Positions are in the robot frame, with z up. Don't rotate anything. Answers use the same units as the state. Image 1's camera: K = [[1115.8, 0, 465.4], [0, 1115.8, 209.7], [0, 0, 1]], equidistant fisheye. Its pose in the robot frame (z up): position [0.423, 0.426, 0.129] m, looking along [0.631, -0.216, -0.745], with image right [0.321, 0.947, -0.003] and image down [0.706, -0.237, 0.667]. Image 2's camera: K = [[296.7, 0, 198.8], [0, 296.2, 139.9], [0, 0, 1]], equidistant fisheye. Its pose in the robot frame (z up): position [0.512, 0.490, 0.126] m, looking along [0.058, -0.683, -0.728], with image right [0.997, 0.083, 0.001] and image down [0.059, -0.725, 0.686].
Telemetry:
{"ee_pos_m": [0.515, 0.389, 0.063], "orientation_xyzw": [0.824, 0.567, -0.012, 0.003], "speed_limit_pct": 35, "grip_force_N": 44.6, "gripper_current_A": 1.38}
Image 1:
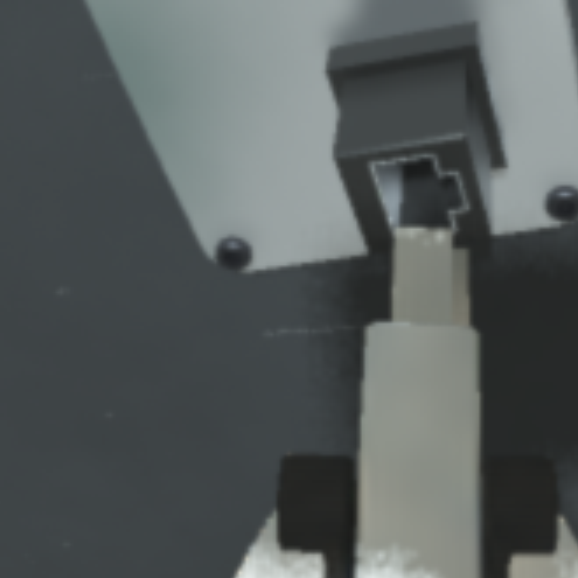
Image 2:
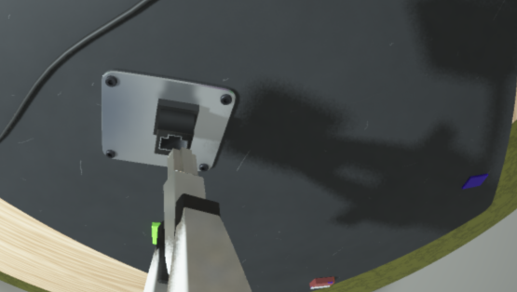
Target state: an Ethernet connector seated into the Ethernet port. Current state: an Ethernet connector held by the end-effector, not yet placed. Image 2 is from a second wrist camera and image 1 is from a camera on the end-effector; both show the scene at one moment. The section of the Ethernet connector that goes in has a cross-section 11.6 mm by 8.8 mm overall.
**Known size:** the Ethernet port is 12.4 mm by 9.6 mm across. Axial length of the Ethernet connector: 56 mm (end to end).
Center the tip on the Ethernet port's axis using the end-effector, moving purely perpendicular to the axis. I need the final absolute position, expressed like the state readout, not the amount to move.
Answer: [0.511, 0.389, 0.063]
